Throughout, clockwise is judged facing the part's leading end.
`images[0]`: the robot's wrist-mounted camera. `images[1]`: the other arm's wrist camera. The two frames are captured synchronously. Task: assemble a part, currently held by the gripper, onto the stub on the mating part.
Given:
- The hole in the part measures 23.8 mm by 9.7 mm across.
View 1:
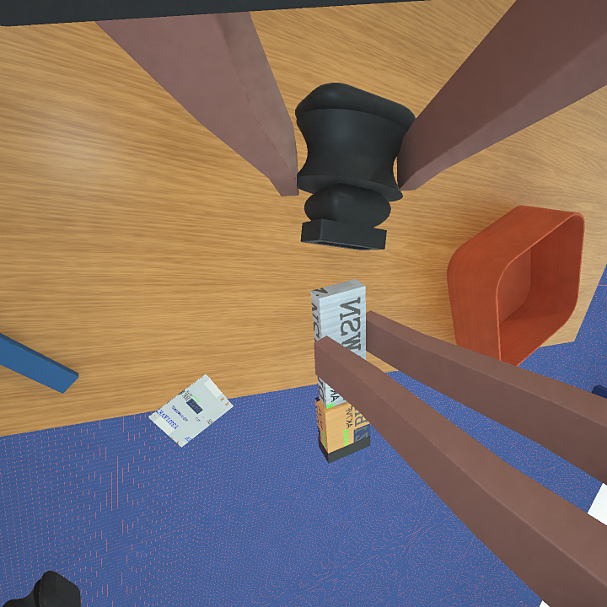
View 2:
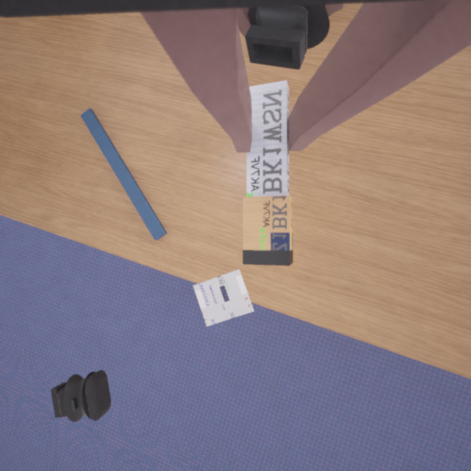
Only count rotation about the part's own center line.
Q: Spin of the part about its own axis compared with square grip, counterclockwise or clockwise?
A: Clockwise
